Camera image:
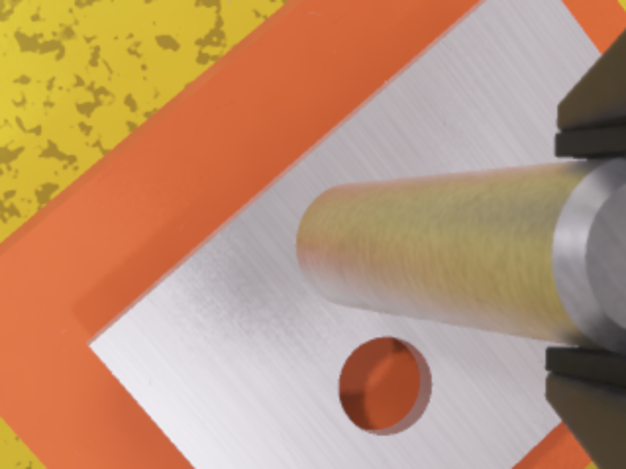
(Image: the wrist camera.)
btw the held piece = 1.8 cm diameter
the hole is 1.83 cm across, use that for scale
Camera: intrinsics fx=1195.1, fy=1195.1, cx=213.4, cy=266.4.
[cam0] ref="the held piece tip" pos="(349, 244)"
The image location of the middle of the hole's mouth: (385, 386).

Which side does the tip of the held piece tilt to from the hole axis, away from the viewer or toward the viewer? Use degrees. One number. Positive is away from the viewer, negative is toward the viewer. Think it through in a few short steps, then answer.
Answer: Tip at (349, 244)
50 mm back along its center line: (526, 251)
If it were straight, that would be at (503, 251)
The difference has a component of 22.3 px away from the viewer
At about 8.83 px/mm, that's 22.3 / 8.83 = 2.5 mm
Its rear end leans asin(2.5 / 50) = 3° that way, so its tip points toward the viewer
=> -3
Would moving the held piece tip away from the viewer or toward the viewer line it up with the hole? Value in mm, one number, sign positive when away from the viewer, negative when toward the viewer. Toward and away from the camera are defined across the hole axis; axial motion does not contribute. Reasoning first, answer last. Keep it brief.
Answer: Tip at (349, 244), hole at (385, 386)
Gap along the axis ≈ 41.3 mm
Pushed straight in, it lands at (275, 241)
Its miss has a component of 140.0 px toward the viewer
Scale that way ≈ 5.26 px/mm
Offset = 140.0 / 5.26 = 26.6 mm
=> 26.6
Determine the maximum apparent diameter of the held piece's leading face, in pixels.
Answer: 96 px
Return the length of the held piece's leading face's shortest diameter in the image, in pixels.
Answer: 89 px
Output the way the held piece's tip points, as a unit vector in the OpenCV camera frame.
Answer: [-0.26, -0.03, 0.96]
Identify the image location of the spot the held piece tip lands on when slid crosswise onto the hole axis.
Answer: (482, 422)
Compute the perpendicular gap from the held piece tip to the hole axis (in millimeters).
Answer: 33.9 mm
